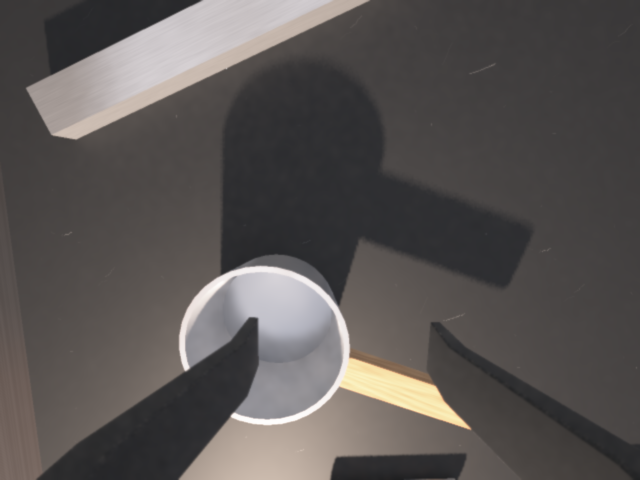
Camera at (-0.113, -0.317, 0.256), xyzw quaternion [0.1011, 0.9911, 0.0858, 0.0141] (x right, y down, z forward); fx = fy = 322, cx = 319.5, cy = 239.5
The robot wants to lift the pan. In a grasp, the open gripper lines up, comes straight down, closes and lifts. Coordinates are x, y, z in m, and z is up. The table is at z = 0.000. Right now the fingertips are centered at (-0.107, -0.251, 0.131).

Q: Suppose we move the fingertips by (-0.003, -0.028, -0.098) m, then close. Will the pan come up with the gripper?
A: No.
